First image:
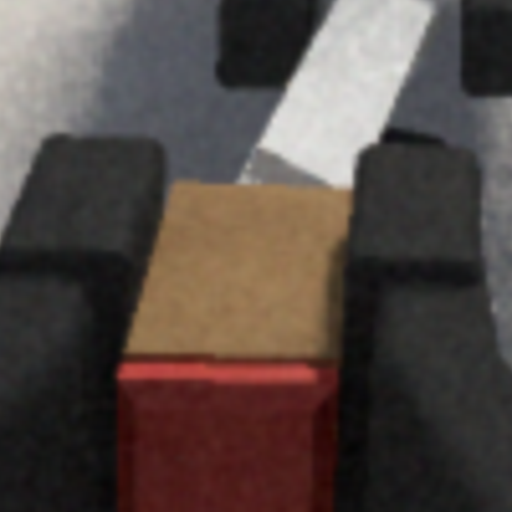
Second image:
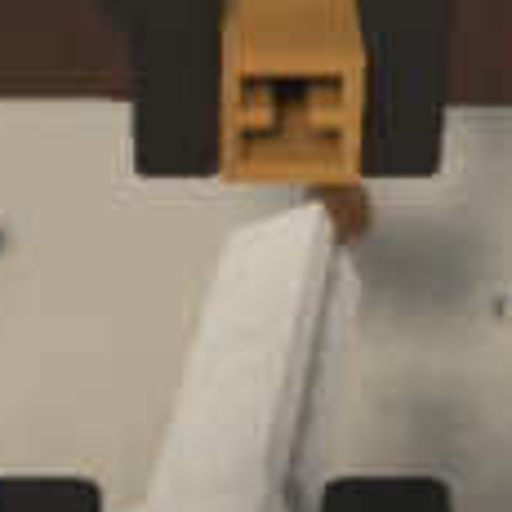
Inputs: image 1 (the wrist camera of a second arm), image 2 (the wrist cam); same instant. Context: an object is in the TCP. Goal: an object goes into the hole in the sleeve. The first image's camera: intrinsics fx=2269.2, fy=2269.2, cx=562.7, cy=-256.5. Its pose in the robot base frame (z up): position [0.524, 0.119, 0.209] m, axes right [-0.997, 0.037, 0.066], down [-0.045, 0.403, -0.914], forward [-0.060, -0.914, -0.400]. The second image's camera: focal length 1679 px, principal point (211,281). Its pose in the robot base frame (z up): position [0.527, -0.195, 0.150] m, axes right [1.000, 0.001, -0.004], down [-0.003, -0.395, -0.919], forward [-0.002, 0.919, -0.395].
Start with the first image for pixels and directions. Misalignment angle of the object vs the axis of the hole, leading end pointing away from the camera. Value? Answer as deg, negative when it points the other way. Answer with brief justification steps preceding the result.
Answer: Leading end at (282,213)
30 mm back along its center line: (350,71)
If it were straight, that would be at (303,84)
The difference has a component of 21.3 px closer to the camera
At about 9.3 px/mm, that's 21.3 / 9.3 = 2.3 mm
Its back end leans asin(2.3 / 30) = 4° that way, so its leading end points farther from the camera
Final answer: 4
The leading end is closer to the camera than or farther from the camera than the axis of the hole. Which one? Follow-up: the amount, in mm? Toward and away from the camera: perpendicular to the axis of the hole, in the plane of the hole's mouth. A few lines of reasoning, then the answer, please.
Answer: The first image: leading end at (282,213), hole at (262,268)
The second image: leading end at (295,256), hole at (291,121)
Let g be the gap along the axis, d the offset away from the first image's camera, and s the offset to the right in the first image
s ≈ 0.8 mm
In the first image it looks 4.9 mm out along the axis: 0.45 g - 0.89 d = 4.9
In the second image it looks 12.7 mm out along the axis: 0.47 g + 0.88 d + 0.03 s = 12.7
Solving: g = 19.1 mm, d = 4.2 mm
Final answer: 4.2 mm farther
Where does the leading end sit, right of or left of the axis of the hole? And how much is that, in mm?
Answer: 0.8 mm right
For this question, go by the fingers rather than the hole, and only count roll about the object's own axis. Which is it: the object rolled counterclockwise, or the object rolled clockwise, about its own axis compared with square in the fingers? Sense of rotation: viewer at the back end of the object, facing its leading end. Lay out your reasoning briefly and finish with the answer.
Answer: Across its leading end, its midline runs from (235,187) to (328,238)
Square in the fingers, that would run from (229,207) to (334,218)
So it's rolled about 26° counterclockwise
Final answer: counterclockwise
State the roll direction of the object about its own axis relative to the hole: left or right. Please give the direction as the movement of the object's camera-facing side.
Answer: right
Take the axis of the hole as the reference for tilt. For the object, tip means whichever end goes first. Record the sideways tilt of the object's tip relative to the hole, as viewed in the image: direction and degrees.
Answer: Left, 9°
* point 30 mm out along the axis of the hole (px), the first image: (289,119)
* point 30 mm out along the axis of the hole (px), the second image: (304,282)
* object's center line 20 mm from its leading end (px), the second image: (268,371)
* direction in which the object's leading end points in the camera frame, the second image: [0.16, -0.50, 0.85]
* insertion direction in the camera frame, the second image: [0.00, -0.55, 0.83]
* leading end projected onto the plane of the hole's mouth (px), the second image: (288,156)
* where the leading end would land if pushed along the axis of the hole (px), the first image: (264,316)
